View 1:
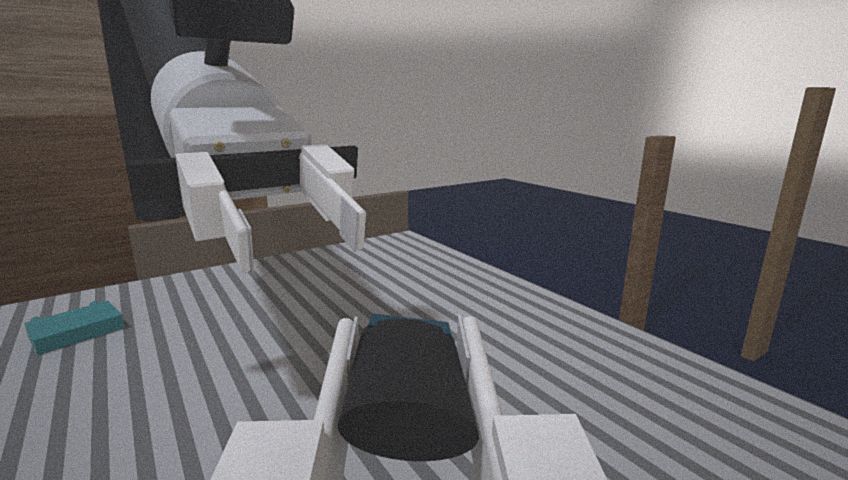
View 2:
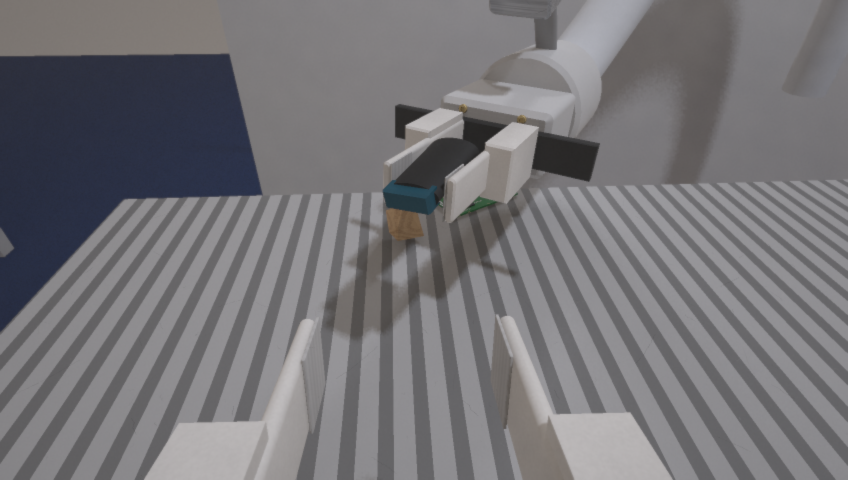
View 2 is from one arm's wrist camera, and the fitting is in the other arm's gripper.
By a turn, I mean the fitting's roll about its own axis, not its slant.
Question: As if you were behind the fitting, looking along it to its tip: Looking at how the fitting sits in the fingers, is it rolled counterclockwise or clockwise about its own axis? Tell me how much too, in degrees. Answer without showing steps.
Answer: clockwise, 8°
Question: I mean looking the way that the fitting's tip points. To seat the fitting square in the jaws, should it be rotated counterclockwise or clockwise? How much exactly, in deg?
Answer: counterclockwise, 8°
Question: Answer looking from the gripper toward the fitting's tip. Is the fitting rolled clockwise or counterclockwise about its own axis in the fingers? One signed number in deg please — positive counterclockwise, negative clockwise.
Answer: -8
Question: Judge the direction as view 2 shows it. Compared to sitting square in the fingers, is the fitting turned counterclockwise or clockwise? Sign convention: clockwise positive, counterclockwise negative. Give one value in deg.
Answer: -8
